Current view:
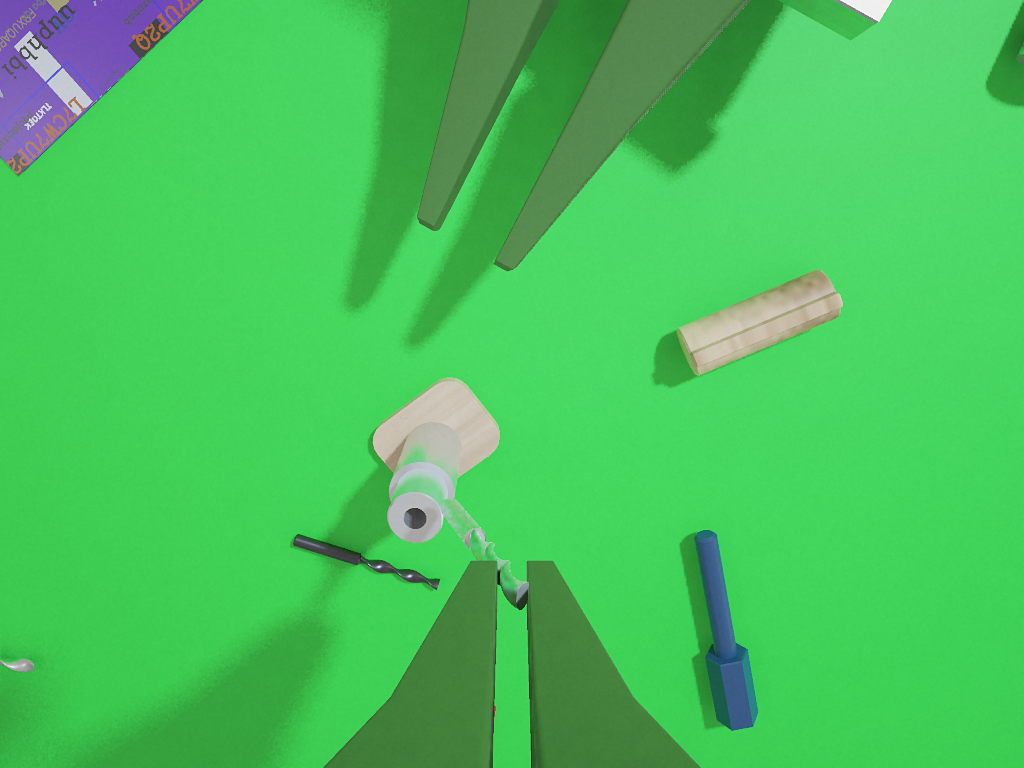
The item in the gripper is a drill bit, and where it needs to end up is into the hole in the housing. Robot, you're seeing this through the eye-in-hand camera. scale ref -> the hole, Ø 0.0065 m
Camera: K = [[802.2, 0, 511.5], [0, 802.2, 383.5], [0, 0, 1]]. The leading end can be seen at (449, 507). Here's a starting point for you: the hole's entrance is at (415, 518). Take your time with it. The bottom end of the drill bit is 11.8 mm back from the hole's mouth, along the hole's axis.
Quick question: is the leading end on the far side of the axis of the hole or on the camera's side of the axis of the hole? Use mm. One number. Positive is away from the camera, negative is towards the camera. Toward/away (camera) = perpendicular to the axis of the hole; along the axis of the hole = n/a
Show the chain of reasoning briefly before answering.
Leading end at (449, 507), hole at (415, 518)
Gap along the axis ≈ 11.8 mm
Pushed straight in, it lands at (452, 488)
Its miss has a component of 36.8 px towards the camera
Scale that way ≈ 3.31 px/mm
Offset = 36.8 / 3.31 = 11.1 mm
=> -11.1

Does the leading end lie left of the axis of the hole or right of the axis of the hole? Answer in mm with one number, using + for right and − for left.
8.4

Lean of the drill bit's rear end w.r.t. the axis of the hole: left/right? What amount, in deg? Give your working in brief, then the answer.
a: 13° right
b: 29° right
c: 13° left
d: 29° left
Leading end at (449, 507)
50 mm back along its center line: (498, 567)
If it were straight, that would be at (431, 612)
The difference has a component of 56.4 px right
At about 4.95 px/mm, that's 56.4 / 4.95 = 11.4 mm
Its rear end leans asin(11.4 / 50) = 13° that way, so its leading end points left
=> a

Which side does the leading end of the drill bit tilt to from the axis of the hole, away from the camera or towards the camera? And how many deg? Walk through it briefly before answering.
Leading end at (449, 507)
50 mm back along its center line: (498, 567)
If it were straight, that would be at (431, 612)
The difference has a component of 50.6 px towards the camera
At about 4.42 px/mm, that's 50.6 / 4.42 = 11.4 mm
Its rear end leans asin(11.4 / 50) = 13° that way, so its leading end points away from the camera
=> away, 13°

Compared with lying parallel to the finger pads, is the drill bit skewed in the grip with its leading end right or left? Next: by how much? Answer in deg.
left, 16°
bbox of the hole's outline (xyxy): [403, 507, 426, 529]
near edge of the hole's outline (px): (417, 508)
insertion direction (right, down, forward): [0.00, -0.28, 0.96]
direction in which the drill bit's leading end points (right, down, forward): [-0.27, -0.10, 0.96]
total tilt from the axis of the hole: 19°
